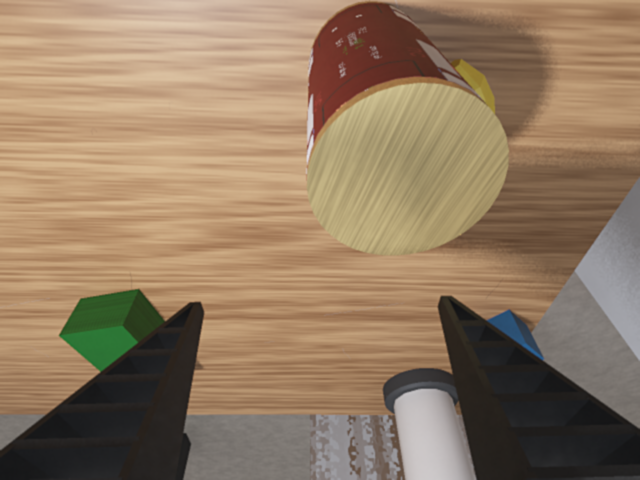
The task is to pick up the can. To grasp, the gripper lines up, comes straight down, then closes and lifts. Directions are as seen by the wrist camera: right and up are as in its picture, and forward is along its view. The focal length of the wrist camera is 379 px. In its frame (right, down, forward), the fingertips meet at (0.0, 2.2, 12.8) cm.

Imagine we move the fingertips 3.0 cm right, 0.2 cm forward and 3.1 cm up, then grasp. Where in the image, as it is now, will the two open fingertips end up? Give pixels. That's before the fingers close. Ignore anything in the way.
(291, 214) and (524, 209)

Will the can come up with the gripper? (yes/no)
no
